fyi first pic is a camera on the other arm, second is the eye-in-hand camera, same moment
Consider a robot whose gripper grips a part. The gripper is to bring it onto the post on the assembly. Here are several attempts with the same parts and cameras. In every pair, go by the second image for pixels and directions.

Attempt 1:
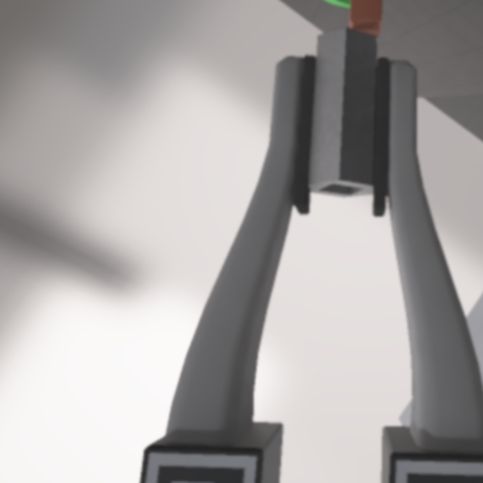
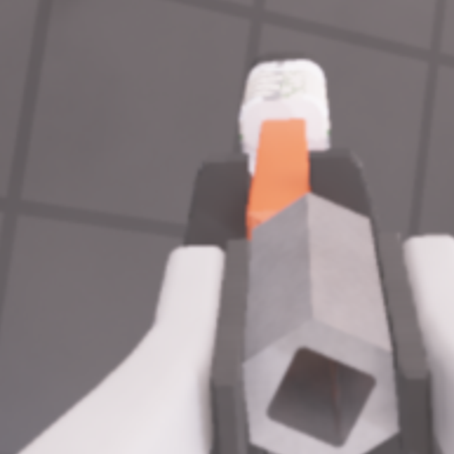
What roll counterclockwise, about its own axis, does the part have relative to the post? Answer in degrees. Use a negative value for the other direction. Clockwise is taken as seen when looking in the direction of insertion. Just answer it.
-28
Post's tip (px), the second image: (279, 244)
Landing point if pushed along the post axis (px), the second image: (313, 248)

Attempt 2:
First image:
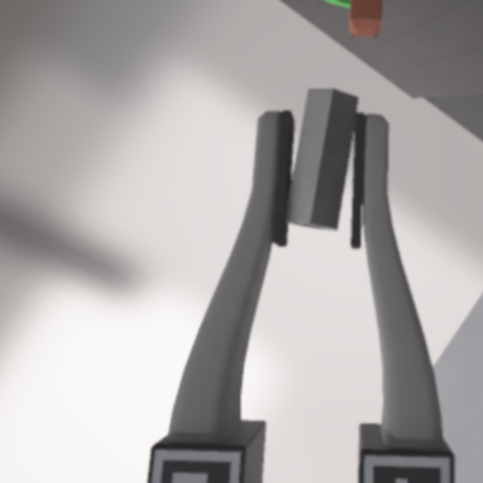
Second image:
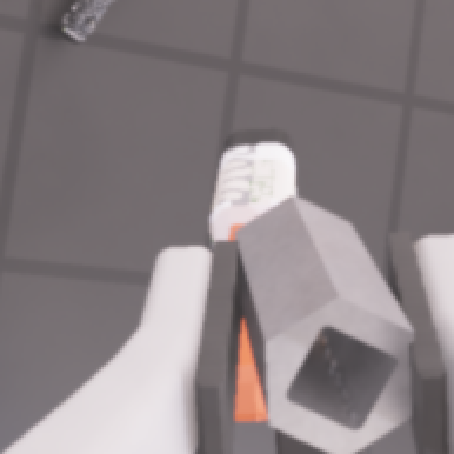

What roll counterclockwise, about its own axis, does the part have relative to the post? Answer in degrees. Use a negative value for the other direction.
-31
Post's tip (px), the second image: (239, 398)
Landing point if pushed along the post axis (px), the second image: (293, 234)

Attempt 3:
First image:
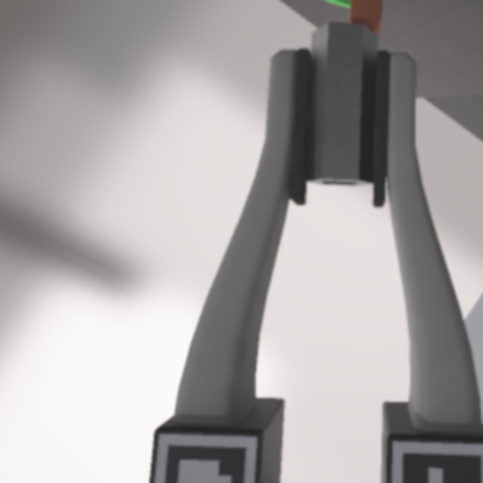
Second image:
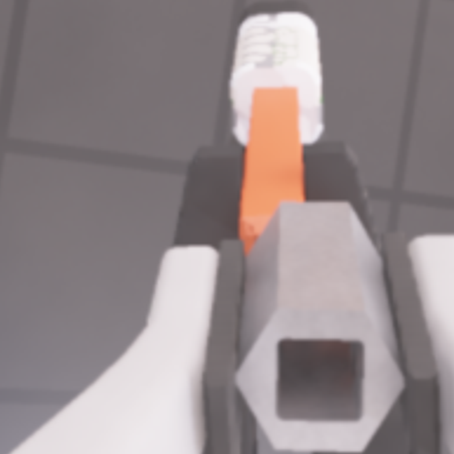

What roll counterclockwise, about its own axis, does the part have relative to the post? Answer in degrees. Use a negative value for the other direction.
-3
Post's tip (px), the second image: (272, 250)
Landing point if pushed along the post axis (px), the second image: (313, 255)

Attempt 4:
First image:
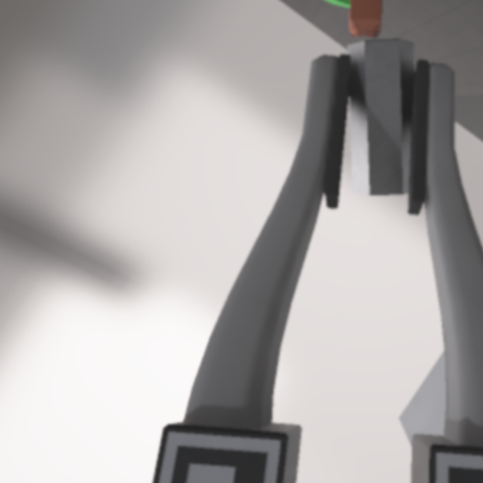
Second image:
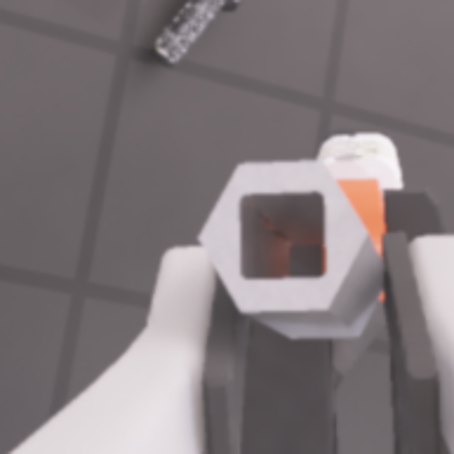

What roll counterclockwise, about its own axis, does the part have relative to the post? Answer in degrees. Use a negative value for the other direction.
0
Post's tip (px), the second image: (355, 272)
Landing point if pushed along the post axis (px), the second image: (324, 274)

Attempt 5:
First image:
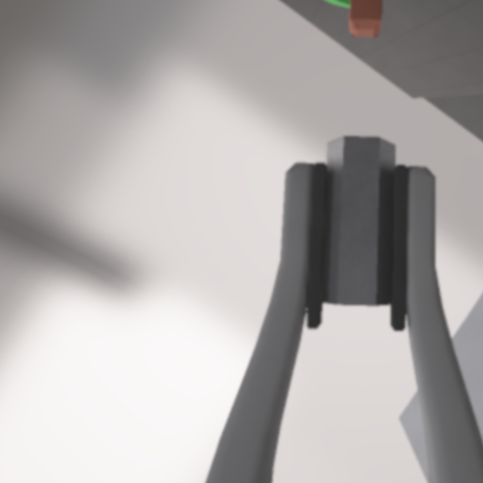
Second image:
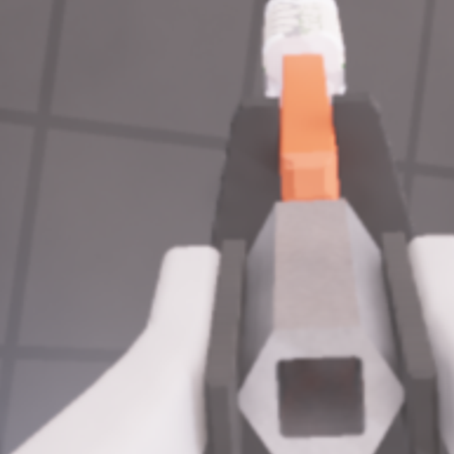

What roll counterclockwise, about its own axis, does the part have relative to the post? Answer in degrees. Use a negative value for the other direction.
0
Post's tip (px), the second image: (309, 182)
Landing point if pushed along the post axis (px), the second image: (309, 182)
